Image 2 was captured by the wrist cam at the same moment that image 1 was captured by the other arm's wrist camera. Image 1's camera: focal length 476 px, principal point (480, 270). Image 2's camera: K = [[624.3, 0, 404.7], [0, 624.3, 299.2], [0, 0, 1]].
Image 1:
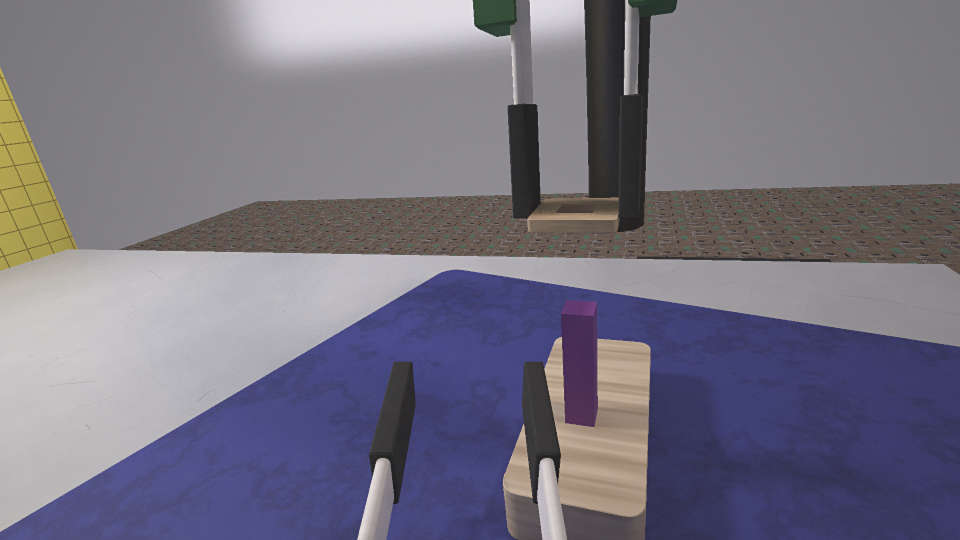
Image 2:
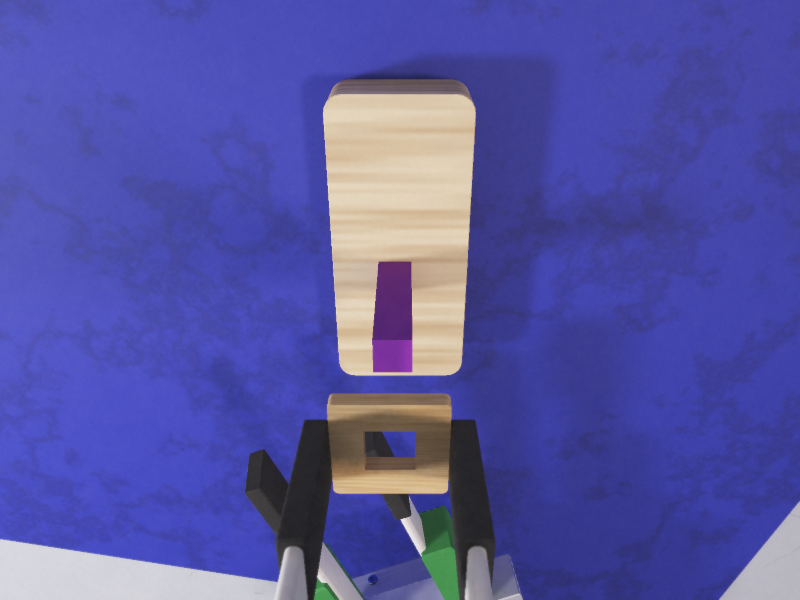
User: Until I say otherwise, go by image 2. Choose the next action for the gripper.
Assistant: It's lined up and straight, so push it straight on.
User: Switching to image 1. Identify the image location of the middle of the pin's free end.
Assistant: (579, 307)
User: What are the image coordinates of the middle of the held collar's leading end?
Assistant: (577, 220)
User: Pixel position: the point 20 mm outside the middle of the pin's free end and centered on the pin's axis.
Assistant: (578, 260)
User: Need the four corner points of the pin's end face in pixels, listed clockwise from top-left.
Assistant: (566, 300), (597, 301), (593, 315), (560, 313)
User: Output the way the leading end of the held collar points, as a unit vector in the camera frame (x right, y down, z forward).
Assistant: [0.10, 0.93, 0.36]
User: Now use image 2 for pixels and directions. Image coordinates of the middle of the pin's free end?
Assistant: (392, 356)
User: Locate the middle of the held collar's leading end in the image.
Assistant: (390, 438)
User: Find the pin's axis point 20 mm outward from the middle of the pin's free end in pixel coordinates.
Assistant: (391, 397)
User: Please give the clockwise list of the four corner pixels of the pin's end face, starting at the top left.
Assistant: (372, 340), (412, 340), (412, 372), (373, 372)
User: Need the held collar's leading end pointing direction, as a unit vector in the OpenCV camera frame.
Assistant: [0.00, -0.51, 0.86]
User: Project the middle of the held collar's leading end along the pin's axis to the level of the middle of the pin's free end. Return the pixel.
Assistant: (392, 357)
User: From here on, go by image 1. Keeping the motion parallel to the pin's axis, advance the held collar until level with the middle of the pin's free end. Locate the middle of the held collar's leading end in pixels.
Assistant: (579, 308)
